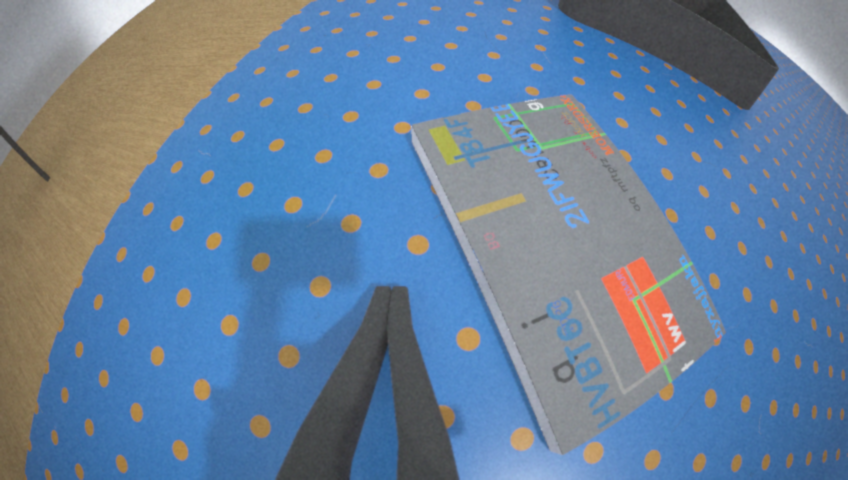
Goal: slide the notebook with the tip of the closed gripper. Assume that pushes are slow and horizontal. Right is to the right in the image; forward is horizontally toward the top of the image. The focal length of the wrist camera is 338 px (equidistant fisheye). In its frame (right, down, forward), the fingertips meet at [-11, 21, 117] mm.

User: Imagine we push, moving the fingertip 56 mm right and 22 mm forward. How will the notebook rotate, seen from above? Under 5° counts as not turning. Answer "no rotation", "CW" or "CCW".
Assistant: no rotation

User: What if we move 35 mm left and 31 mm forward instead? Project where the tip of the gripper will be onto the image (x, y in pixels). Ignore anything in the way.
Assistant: [309, 222]

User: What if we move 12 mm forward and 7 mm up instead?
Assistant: [391, 261]

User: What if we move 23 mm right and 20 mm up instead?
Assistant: [465, 280]
